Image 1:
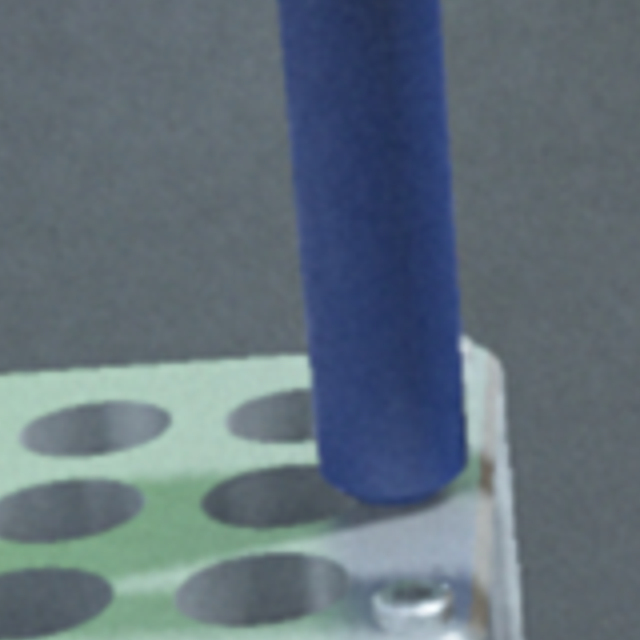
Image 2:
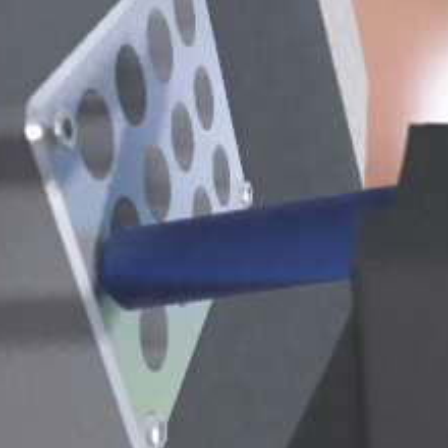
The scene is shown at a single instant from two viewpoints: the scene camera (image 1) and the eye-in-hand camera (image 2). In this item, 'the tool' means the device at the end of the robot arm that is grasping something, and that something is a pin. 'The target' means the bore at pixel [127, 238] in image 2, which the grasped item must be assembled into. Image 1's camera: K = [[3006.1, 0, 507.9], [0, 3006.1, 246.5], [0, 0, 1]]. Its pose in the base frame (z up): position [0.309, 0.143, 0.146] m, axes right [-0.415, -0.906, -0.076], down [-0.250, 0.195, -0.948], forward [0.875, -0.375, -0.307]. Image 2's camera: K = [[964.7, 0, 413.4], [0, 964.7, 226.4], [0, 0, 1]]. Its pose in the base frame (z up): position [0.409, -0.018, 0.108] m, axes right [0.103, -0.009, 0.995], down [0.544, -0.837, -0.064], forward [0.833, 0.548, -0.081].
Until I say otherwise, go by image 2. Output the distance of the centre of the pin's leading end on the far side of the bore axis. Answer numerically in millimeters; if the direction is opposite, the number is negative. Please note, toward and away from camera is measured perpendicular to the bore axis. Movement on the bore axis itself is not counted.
-8

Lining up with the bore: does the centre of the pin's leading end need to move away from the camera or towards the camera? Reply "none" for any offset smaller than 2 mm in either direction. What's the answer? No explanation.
Away

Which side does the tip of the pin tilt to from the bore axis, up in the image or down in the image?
Down

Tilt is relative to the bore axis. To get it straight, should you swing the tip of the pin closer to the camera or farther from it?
closer

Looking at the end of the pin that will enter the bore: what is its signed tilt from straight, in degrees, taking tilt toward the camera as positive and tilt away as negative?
-5°

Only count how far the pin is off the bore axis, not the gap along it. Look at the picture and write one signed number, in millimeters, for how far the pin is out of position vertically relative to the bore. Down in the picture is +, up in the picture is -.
+5 mm
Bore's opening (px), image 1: [283, 495]
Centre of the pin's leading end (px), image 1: [395, 480]
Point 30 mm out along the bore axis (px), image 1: [247, 160]
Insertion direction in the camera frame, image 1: [0.08, 0.95, 0.31]
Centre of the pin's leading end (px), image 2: [113, 271]
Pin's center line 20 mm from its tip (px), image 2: [234, 253]
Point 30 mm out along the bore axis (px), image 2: [306, 227]
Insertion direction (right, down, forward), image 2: [-0.99, 0.06, 0.08]
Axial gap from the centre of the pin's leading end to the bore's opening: 1 mm
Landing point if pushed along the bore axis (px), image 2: [109, 272]
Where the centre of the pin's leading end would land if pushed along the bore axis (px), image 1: [395, 488]

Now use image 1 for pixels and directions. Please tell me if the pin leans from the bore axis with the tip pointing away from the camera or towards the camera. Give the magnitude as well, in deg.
7° away

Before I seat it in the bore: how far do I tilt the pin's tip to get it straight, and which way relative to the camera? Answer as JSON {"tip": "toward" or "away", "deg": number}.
{"tip": "toward", "deg": 7}
